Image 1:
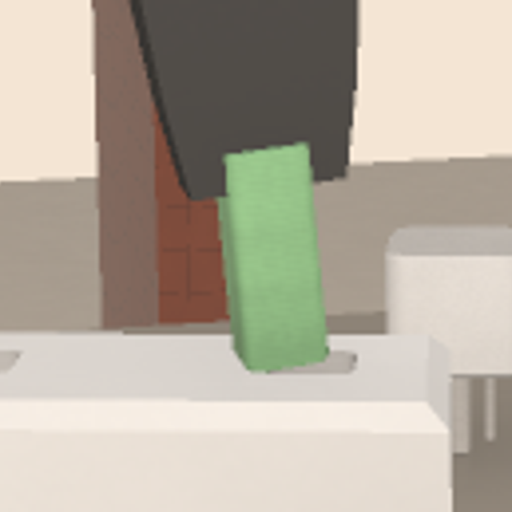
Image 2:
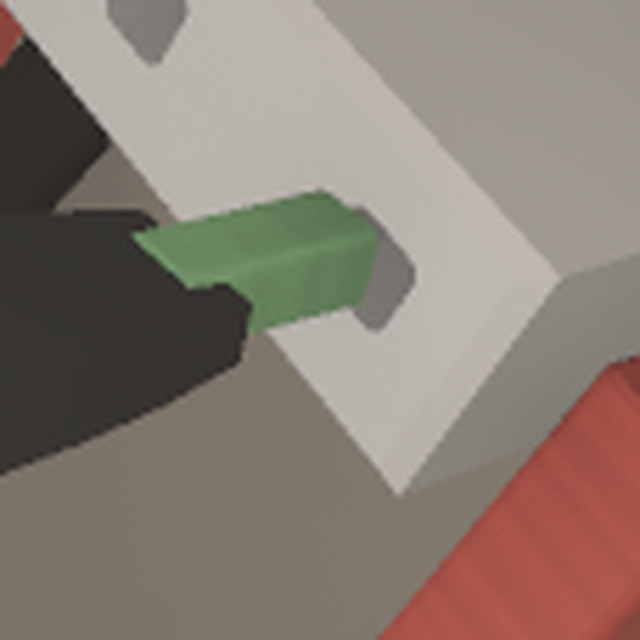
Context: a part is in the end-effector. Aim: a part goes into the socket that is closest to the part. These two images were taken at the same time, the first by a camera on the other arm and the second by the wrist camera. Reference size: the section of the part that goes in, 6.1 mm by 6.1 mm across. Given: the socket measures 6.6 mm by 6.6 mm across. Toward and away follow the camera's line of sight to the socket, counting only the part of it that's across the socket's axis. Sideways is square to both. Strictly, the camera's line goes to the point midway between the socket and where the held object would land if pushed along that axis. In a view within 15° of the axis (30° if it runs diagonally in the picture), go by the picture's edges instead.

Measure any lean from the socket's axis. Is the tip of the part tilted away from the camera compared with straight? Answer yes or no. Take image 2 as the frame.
no
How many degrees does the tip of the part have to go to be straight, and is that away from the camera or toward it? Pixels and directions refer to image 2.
6°, away from the camera
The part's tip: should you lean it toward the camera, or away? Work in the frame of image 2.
away
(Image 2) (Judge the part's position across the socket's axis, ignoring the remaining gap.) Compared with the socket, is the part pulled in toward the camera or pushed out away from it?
Pushed out
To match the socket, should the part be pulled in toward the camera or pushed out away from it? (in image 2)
Pulled in
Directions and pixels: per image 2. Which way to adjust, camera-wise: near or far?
Near.
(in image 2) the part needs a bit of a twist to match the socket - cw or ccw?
cw
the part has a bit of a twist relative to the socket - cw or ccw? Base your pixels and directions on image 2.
ccw
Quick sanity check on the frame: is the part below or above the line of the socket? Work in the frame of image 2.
Above
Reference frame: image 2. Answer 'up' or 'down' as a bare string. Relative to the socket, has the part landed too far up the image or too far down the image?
up
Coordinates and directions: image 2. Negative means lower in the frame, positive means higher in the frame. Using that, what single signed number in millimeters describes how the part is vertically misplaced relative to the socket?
+1.8 mm
